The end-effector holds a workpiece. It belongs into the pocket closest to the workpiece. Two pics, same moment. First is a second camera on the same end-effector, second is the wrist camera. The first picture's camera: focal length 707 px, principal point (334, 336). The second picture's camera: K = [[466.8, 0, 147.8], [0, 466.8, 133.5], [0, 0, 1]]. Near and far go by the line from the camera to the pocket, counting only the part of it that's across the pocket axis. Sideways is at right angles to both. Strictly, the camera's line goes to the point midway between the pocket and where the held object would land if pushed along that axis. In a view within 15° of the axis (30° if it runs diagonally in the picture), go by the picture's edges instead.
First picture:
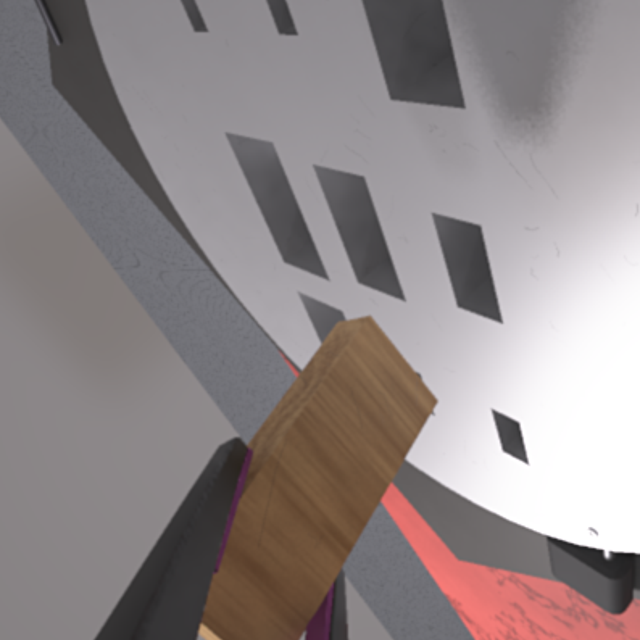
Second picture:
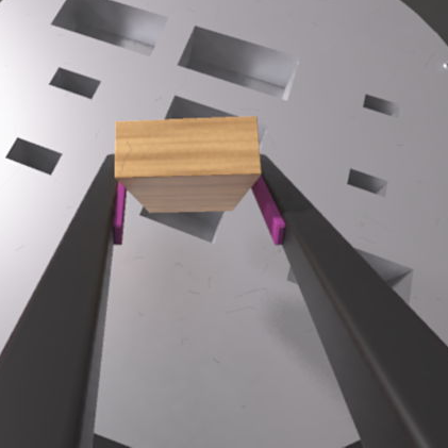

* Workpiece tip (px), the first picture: (388, 361)
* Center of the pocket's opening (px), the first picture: (468, 269)
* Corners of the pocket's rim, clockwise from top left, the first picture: (431, 212), (481, 225), (503, 324), (457, 307)
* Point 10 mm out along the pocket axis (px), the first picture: (443, 292)
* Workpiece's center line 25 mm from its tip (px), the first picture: (334, 444)
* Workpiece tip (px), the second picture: (190, 194)
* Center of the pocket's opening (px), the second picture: (182, 211)
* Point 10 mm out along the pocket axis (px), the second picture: (184, 203)
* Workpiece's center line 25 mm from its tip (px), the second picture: (189, 183)
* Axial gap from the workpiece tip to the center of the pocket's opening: 36 mm
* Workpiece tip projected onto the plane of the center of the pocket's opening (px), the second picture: (182, 226)
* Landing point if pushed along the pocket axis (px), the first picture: (485, 269)
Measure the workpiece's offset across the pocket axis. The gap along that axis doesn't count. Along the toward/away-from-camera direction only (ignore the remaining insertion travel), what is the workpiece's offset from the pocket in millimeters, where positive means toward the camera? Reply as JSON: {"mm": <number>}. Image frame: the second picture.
{"mm": 6}
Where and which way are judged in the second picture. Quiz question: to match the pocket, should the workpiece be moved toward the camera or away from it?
Away from it
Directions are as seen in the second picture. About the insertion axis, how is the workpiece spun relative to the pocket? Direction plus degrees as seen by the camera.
CCW 21°
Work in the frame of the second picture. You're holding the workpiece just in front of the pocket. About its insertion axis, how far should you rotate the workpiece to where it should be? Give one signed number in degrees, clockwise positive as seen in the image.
+21°
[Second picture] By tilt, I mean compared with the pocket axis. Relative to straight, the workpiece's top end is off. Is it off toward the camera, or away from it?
toward
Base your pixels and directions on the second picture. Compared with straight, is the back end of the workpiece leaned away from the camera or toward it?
Toward the camera
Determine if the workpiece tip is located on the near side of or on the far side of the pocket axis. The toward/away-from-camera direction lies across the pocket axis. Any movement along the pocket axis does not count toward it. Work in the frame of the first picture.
Near side
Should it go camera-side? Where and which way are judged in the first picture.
No.
